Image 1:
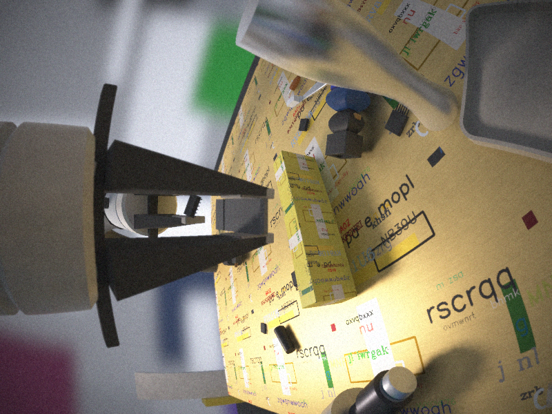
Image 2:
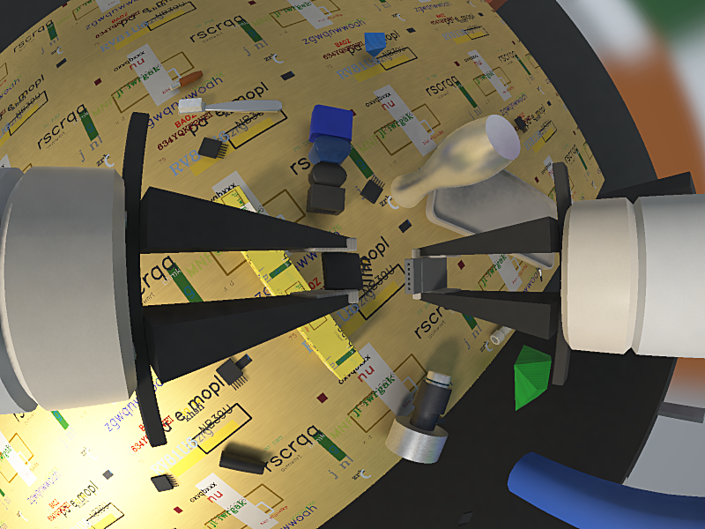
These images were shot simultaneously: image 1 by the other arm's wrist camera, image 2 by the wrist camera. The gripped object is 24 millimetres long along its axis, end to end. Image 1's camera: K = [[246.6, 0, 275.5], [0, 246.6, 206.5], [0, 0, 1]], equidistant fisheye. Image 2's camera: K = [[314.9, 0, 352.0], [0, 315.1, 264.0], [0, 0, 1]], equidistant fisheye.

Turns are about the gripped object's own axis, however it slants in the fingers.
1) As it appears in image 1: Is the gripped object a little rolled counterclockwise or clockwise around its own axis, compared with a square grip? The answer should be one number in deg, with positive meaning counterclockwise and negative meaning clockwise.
-19.1
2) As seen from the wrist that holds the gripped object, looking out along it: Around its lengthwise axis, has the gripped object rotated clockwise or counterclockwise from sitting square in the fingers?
Counterclockwise
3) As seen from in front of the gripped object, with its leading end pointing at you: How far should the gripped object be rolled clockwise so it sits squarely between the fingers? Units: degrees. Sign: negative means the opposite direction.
-19.1
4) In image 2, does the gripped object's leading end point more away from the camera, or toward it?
Away
